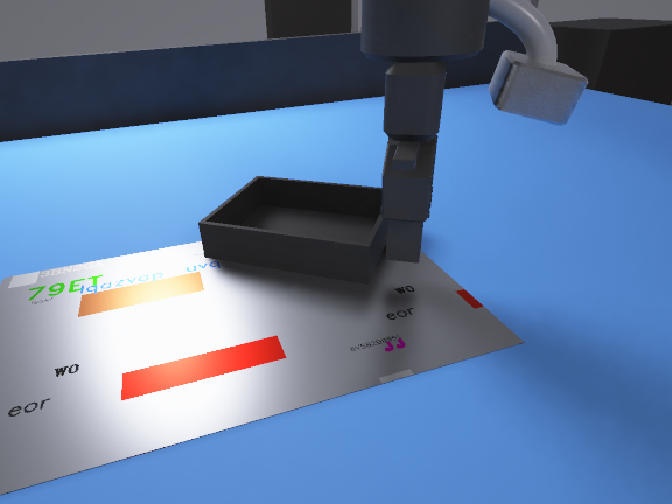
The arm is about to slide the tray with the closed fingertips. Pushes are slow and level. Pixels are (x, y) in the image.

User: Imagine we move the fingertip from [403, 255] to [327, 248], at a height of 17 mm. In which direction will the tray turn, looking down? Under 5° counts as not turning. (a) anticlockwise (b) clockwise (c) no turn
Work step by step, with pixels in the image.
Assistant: In the image, it goes mostly left.
The center of mass is at [304, 228]. Projected to the push's height, it's at [304, 220].
The push's line passes below the center of mass.
Pushing left, below the center of mass, turns it clockwise.
Answer: b
